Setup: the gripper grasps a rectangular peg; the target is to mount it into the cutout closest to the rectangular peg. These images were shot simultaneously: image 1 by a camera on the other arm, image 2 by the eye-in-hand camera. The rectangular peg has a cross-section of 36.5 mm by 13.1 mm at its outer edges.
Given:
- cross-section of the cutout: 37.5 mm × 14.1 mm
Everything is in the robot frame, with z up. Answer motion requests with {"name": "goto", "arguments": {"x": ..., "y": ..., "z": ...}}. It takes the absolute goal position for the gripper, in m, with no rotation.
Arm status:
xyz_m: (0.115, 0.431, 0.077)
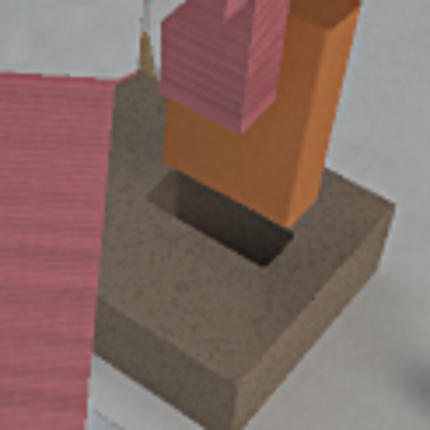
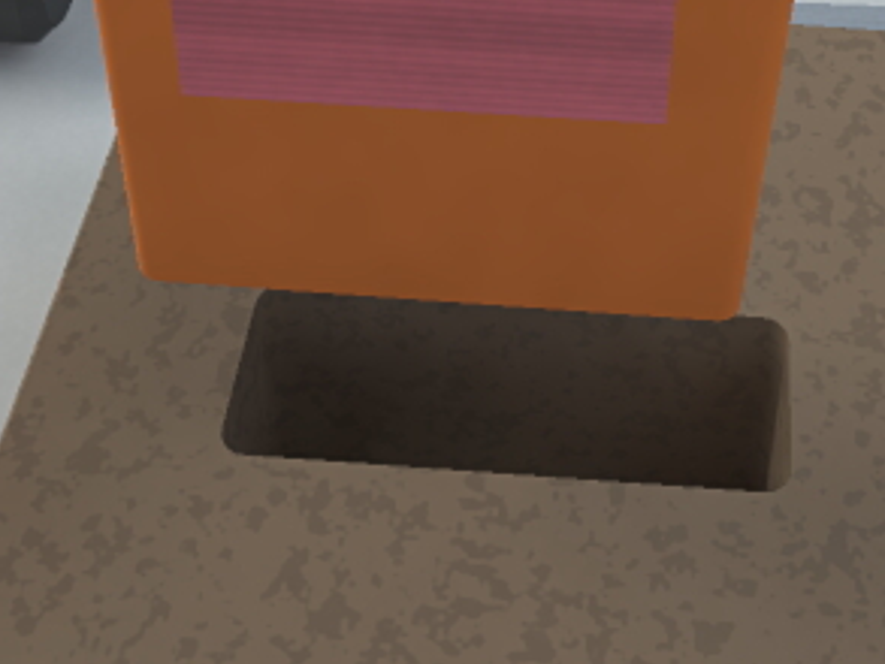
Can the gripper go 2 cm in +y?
{"name": "goto", "arguments": {"x": 0.115, "y": 0.451, "z": 0.077}}
